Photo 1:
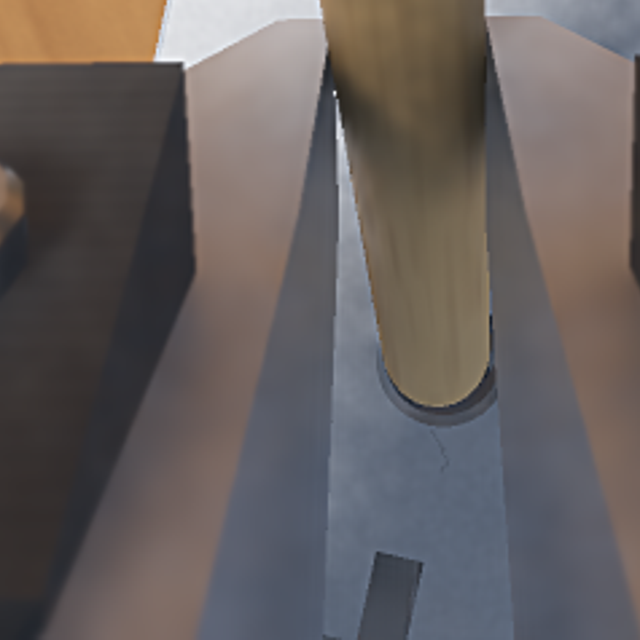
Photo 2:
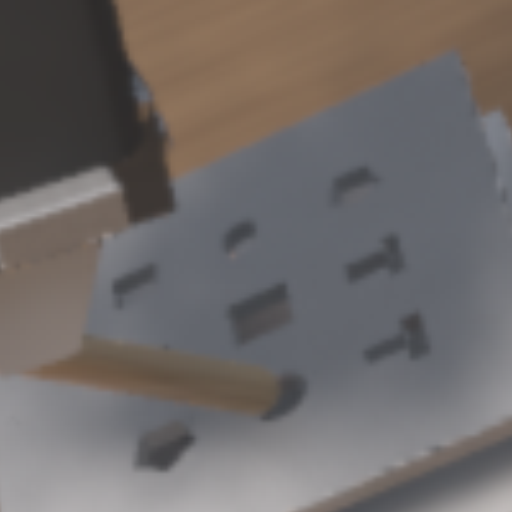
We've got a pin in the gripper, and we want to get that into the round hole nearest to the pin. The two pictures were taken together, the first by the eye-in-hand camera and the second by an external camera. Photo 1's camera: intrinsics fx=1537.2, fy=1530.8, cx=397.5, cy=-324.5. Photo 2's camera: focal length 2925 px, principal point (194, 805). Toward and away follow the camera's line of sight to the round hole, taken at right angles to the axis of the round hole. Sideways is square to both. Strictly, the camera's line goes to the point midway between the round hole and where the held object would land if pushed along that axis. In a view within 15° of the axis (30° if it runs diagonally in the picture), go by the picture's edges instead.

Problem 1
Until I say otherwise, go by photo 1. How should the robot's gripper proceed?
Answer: Swing the pin's back end 40 deg away from the camera, pivoting on its tip. Then guide it straight in.
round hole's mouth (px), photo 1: (442, 360)
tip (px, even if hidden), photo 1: (437, 363)
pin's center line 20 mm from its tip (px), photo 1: (426, 246)
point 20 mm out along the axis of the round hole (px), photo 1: (445, 525)
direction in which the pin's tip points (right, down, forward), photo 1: [0.05, 0.66, 0.75]
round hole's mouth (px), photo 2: (277, 396)
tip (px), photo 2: (274, 393)
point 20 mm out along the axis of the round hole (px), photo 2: (215, 295)
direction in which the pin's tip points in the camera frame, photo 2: [0.86, 0.08, 0.50]
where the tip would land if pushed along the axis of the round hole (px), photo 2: (277, 398)
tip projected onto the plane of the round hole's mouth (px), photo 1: (437, 357)
